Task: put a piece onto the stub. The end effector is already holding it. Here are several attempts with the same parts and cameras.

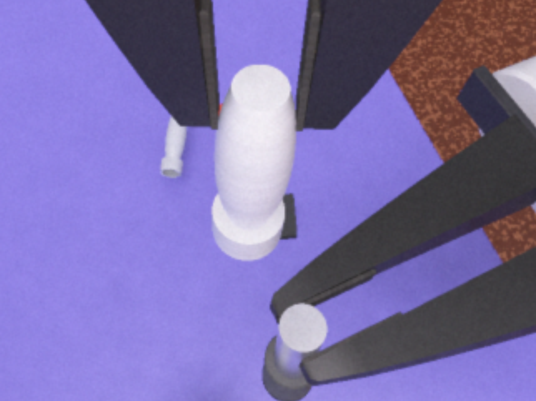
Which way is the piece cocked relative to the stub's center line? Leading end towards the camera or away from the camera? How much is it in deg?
towards, 3°
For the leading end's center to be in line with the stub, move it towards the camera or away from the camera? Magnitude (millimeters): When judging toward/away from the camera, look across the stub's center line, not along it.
towards, 16 mm
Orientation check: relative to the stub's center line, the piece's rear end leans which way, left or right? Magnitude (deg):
right, 2°
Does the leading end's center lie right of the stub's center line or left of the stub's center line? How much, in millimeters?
left, 19 mm
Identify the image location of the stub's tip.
[302, 327]
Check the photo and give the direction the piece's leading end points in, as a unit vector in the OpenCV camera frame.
[-0.03, 0.52, 0.86]

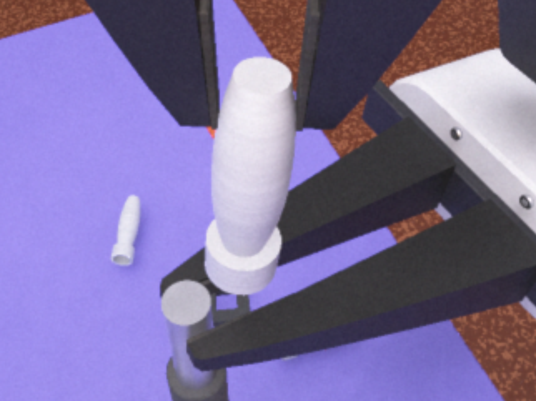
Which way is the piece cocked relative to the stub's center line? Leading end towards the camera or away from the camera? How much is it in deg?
towards, 1°
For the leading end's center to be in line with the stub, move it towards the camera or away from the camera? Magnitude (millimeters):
away, 3 mm
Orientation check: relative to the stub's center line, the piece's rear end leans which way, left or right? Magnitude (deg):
right, 4°
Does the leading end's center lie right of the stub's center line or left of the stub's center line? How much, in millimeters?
right, 16 mm
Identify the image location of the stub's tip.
[185, 302]
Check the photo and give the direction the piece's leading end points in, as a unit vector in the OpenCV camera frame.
[-0.06, 0.69, 0.72]

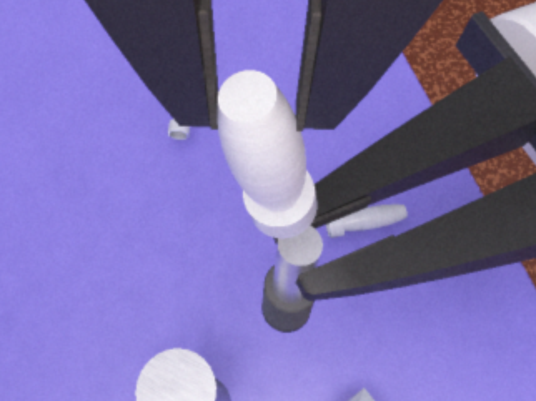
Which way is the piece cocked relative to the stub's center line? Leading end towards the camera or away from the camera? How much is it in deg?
away, 5°
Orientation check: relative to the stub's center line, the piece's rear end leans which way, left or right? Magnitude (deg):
left, 8°
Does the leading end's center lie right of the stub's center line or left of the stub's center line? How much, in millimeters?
left, 7 mm
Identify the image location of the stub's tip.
[300, 244]
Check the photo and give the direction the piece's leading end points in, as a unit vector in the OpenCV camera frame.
[0.17, 0.40, 0.90]

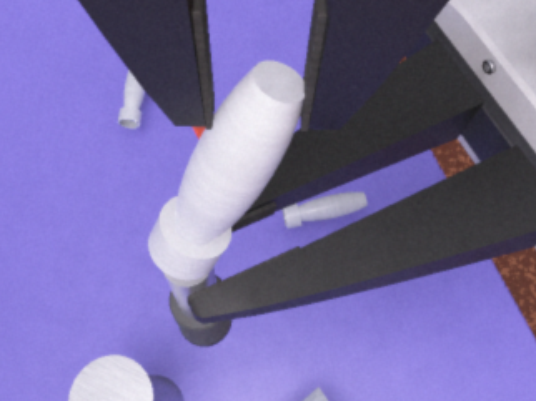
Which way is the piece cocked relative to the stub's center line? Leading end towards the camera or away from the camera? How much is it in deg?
towards, 7°
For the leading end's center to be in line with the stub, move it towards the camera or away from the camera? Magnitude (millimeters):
0 mm
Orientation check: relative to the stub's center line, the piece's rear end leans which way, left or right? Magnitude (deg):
right, 25°
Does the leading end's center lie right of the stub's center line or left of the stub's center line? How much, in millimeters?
0 mm
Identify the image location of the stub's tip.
[186, 261]
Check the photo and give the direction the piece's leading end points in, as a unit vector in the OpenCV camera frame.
[-0.35, 0.60, 0.72]

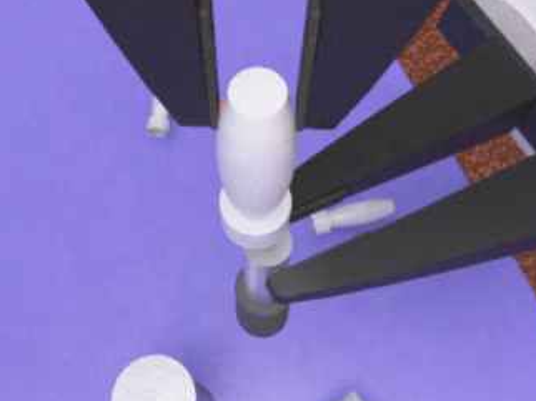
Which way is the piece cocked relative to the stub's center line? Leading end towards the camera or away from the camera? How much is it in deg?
0°
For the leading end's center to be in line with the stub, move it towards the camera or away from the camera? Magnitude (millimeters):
towards, 3 mm
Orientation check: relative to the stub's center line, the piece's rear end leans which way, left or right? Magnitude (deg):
0°
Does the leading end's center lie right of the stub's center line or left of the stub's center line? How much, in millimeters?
left, 4 mm
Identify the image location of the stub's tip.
[267, 242]
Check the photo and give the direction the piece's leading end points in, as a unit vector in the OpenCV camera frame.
[0.02, 0.46, 0.89]

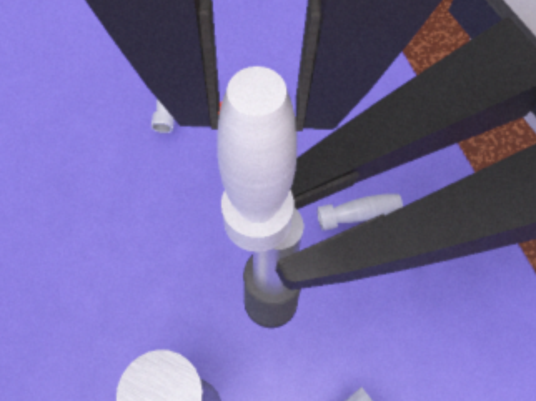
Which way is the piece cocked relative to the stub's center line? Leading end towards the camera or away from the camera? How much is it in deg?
0°
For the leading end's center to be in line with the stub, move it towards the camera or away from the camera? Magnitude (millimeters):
0 mm
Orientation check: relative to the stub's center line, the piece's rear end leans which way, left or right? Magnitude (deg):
left, 1°
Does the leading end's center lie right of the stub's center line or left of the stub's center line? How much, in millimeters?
left, 6 mm
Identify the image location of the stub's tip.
[278, 225]
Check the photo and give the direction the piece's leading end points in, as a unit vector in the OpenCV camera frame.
[0.03, 0.47, 0.88]

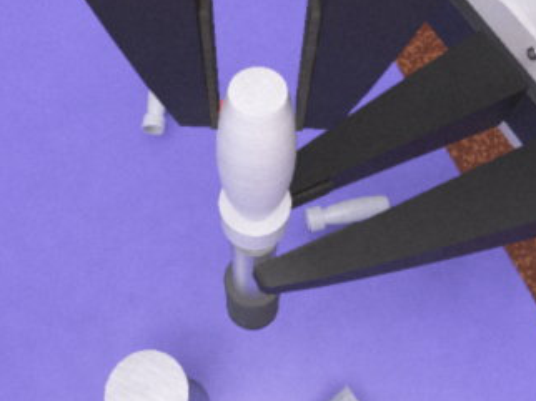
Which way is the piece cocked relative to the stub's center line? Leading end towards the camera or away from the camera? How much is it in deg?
0°
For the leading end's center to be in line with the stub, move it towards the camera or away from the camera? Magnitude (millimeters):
0 mm
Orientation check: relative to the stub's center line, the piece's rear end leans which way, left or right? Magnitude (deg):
0°
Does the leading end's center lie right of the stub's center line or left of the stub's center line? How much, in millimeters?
0 mm
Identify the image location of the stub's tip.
[254, 232]
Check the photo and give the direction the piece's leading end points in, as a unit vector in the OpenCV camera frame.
[0.02, 0.46, 0.89]

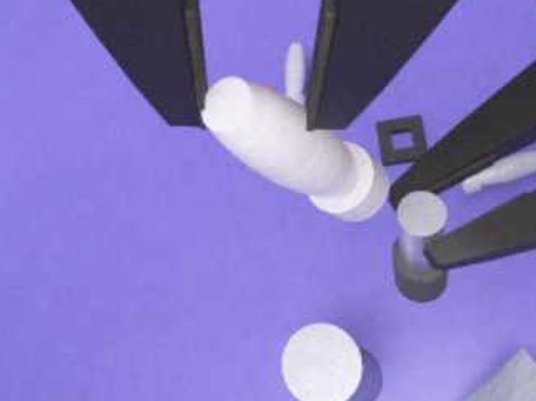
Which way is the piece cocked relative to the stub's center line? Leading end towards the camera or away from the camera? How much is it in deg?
away, 4°
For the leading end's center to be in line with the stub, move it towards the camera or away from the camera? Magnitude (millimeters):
0 mm
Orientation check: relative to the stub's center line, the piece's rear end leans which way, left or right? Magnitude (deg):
left, 18°
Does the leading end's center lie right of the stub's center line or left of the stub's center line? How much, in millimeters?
left, 17 mm
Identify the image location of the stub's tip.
[421, 213]
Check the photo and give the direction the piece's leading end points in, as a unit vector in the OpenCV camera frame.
[0.53, 0.29, 0.79]
